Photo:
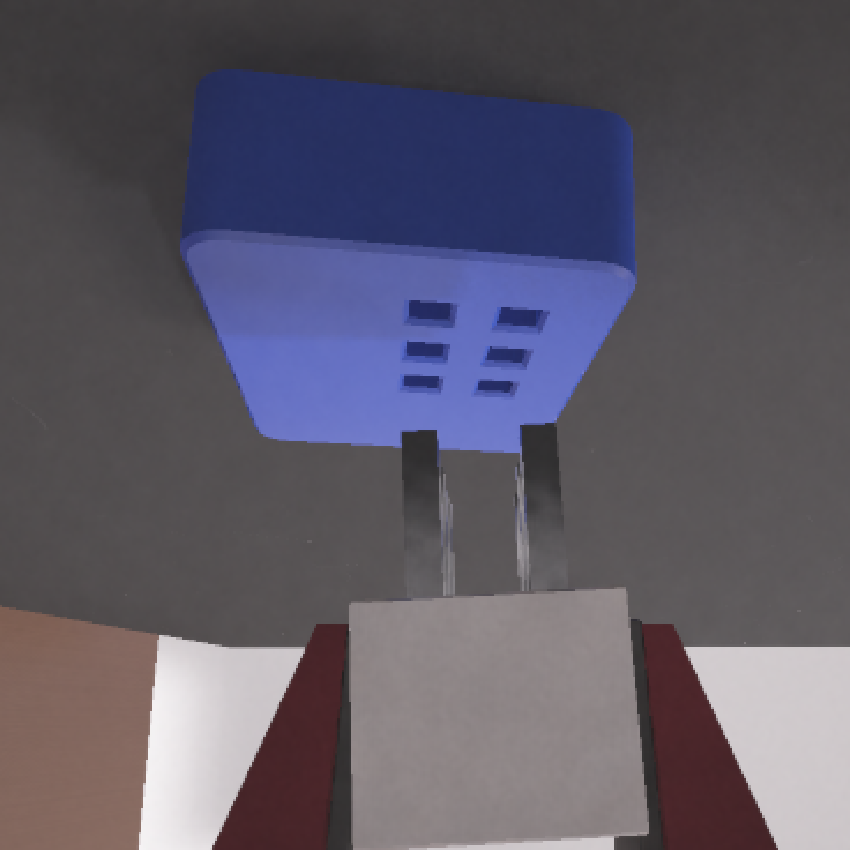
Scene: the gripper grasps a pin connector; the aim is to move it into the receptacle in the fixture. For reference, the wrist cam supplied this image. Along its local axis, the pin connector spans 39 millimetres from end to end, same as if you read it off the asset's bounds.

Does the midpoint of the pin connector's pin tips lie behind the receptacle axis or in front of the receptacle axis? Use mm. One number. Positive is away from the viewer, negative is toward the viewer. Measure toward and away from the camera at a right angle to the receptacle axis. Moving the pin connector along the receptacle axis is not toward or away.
-20.5
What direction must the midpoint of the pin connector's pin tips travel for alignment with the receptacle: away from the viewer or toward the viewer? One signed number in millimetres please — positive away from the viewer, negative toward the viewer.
20.5
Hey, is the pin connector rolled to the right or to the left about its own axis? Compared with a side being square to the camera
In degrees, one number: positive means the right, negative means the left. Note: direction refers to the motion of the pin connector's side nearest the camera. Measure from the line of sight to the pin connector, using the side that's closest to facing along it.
0
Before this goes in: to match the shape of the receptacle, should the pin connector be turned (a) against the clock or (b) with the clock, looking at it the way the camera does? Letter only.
b
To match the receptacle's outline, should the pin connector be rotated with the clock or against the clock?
with
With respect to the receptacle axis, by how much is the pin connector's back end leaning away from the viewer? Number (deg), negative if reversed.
-2
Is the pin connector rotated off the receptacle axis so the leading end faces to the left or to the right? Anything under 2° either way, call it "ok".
Left
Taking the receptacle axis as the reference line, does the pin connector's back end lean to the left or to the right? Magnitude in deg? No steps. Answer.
Right, 4°
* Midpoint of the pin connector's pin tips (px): (480, 469)
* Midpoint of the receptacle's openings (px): (465, 355)
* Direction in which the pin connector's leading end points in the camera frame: [-0.06, -0.97, 0.23]
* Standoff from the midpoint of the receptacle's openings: 23.6 mm
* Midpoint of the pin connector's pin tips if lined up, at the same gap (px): (462, 511)
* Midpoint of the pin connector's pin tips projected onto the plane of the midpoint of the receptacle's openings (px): (483, 285)
